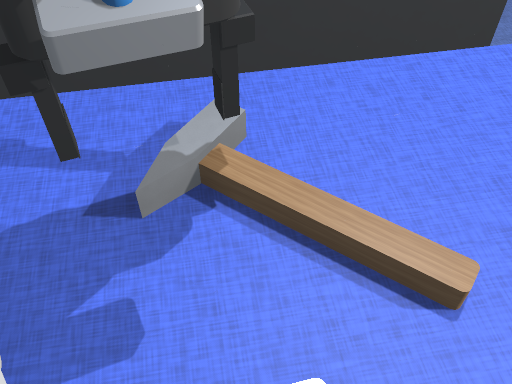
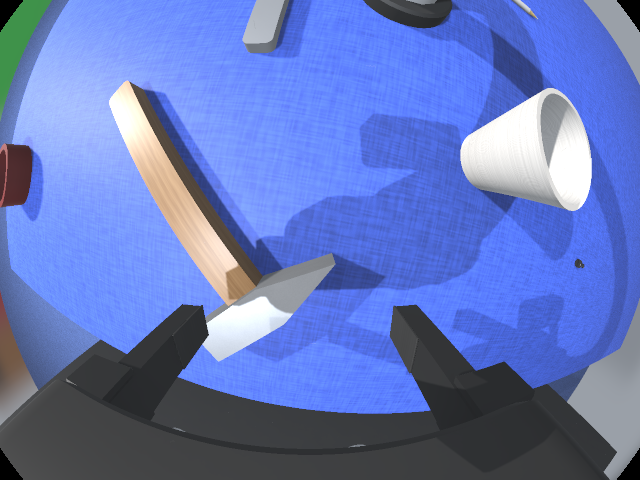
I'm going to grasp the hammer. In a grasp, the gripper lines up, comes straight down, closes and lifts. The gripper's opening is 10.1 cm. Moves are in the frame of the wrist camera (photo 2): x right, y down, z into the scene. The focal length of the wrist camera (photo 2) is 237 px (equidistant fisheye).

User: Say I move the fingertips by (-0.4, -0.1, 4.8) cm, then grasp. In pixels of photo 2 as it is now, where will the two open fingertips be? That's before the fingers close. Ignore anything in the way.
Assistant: (228, 298) and (366, 298)

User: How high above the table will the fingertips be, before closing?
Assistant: 1.3 cm

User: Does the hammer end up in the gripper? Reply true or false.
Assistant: false
